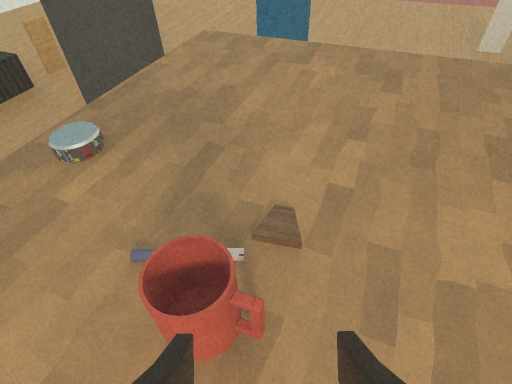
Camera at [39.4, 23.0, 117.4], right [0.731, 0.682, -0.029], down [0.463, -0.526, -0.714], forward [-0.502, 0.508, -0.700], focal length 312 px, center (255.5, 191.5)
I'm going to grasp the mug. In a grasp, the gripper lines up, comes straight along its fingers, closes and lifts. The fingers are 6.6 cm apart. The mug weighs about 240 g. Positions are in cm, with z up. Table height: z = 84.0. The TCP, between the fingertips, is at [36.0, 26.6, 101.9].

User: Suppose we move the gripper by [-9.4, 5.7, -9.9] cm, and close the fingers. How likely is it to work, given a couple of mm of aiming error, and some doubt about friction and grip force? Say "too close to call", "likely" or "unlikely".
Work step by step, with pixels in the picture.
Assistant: Open fingertips: [195, 271] and [266, 270]
Their height above the table: 8.1 cm
Way in: clear.
The fingers overlap it by 3.2 cm from their tips.
Width at the pads: 0.8 cm
Once gripped, the pads press on it about 15° from head-on.
Weight: about 240 g
Center of mass: [202, 304]
The pads can hold that.
Answer: likely

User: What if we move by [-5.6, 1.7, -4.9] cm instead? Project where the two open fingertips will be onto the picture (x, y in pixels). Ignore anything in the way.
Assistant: [173, 304] and [269, 302]

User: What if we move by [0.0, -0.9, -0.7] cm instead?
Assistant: [181, 379] and [324, 377]

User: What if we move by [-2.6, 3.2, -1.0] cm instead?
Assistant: [211, 286] and [326, 284]
